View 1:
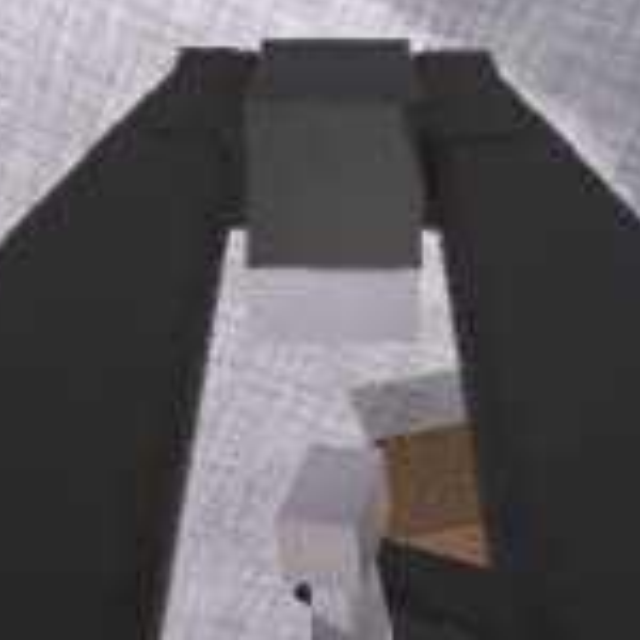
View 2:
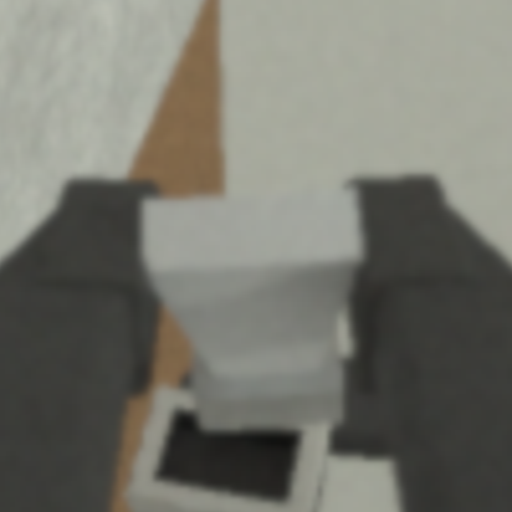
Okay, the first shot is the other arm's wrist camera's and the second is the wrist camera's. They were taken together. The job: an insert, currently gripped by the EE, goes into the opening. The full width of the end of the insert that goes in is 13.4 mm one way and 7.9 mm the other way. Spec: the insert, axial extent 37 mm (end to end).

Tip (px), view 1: [331, 482]
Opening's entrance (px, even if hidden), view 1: [333, 292]
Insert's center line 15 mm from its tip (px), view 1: [342, 575]
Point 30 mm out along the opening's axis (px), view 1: [331, 511]
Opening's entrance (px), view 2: [229, 455]
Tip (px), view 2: [270, 392]
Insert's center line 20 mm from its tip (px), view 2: [261, 317]
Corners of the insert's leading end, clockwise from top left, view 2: [204, 361], [332, 353], [339, 422], [206, 430]
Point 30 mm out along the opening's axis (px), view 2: [217, 347]
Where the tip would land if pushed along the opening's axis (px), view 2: [272, 462]
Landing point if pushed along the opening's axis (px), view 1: [332, 317]
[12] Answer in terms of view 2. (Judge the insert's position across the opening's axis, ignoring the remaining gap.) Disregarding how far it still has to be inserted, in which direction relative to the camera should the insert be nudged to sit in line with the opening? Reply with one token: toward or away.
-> away
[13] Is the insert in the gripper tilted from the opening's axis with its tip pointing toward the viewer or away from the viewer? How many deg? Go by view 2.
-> Away, 4°
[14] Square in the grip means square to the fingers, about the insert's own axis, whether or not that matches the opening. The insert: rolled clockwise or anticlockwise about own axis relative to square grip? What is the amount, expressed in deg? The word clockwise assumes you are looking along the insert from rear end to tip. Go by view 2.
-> Anticlockwise, 2°
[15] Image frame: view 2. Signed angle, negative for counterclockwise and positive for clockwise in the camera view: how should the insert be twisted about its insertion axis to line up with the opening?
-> 14°
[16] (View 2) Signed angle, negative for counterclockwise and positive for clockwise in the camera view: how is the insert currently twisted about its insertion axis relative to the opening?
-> -14°
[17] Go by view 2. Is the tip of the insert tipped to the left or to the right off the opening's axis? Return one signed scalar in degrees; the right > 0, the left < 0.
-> +2
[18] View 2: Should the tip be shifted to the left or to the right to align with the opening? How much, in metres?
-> Left, 0.005 m
